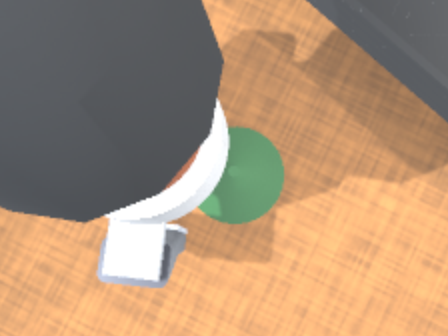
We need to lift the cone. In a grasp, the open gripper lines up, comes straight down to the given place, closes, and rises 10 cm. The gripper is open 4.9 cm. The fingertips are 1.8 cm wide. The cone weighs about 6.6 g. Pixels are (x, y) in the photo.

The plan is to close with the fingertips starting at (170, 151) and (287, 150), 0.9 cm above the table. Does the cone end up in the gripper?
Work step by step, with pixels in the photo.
Way in: clear.
The fingers overlap it by 0.5 cm from their tips.
They meet a corner or a slope.
That's too steep for friction to hold.
Answer: No.
